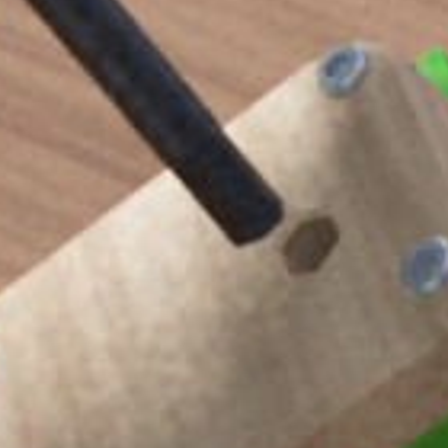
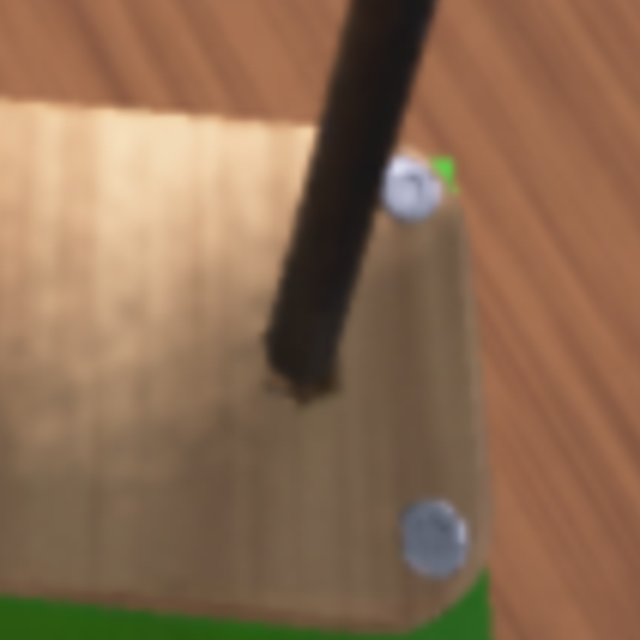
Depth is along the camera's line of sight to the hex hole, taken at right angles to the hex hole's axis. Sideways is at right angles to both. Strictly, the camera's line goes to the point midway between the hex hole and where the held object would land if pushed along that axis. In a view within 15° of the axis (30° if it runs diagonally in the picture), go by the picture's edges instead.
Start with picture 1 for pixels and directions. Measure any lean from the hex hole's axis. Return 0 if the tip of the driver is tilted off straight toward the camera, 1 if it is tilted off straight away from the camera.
0
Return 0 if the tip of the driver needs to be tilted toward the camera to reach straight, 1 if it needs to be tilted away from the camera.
1
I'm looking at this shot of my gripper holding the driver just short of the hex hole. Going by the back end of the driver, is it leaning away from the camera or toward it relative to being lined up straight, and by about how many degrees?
Away from the camera, 18°
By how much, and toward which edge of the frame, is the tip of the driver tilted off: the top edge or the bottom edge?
10° toward the bottom edge
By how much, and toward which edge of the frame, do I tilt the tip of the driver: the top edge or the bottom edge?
10° toward the top edge
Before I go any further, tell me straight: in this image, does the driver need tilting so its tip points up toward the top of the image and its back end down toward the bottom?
Yes
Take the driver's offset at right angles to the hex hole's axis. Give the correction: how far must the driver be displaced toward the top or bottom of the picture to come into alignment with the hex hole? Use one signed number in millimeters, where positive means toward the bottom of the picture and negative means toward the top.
-1.4 mm
